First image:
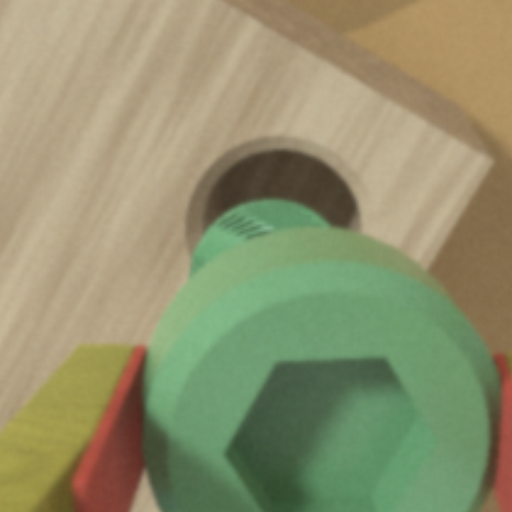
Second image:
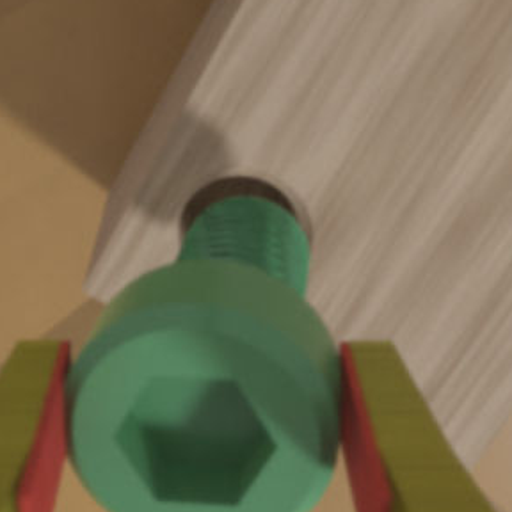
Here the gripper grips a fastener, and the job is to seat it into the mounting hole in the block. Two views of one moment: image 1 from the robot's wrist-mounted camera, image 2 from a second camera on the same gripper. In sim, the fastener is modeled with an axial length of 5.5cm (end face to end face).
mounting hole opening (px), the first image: [281, 232]
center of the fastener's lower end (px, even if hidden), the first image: [270, 277]
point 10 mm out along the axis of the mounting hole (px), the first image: [278, 250]
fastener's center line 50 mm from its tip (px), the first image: [323, 425]
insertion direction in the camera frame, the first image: [-0.03, -0.33, 0.94]
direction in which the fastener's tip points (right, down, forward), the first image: [-0.16, -0.33, 0.93]
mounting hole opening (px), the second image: [239, 238]
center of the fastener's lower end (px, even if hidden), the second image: [246, 253]
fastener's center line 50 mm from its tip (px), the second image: [201, 417]
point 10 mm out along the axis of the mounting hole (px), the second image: [240, 260]
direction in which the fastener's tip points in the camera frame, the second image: [0.14, -0.33, 0.93]
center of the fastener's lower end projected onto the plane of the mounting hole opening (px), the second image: [244, 224]
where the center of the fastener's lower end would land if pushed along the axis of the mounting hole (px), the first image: [275, 250]

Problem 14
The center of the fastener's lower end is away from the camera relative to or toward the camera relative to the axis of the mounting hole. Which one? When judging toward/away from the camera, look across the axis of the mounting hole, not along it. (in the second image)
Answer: toward

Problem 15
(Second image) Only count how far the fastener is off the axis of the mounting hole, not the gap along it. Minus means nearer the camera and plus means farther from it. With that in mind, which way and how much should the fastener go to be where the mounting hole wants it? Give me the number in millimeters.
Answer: +2.4 mm

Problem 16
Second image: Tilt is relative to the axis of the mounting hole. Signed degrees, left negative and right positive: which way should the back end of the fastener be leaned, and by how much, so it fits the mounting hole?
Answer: +8°
